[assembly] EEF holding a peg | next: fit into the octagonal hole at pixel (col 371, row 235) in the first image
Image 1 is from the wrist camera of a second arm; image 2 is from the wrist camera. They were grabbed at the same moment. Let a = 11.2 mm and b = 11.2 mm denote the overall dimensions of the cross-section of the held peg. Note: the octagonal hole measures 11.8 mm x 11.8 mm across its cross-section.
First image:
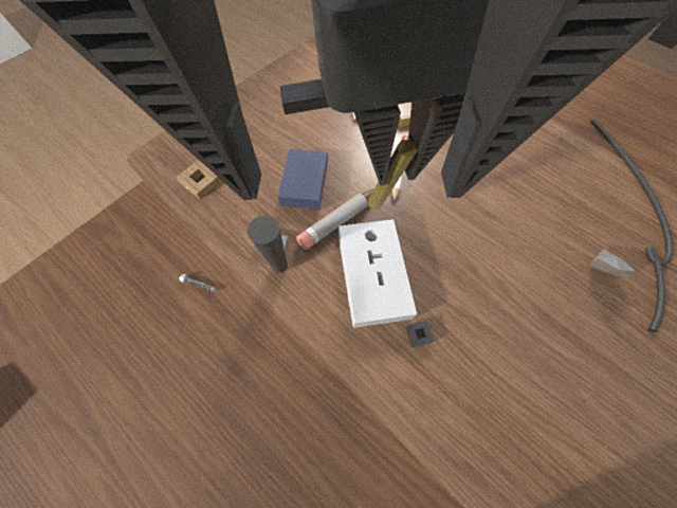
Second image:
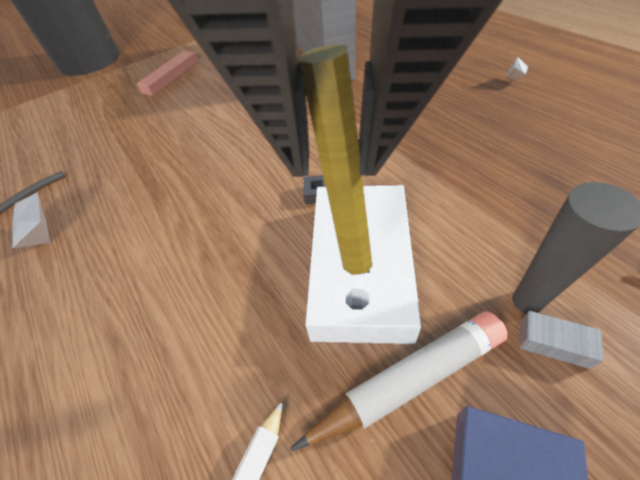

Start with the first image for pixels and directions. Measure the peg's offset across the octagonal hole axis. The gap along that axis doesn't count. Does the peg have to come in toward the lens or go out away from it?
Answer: in

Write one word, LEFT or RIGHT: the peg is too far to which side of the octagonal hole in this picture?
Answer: LEFT

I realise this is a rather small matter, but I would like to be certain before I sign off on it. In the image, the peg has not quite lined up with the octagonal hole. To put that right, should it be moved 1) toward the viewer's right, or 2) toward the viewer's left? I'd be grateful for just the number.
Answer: 1

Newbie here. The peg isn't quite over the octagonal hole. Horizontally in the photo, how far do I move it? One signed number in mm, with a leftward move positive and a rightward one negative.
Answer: -3 mm

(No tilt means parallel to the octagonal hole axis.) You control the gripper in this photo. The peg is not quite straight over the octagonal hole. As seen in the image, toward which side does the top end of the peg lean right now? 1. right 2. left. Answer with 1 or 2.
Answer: 1

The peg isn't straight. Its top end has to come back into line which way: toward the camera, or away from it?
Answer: away

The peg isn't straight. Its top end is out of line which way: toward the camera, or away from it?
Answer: toward

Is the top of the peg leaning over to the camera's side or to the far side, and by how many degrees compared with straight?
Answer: To the camera's side, 5 degrees.
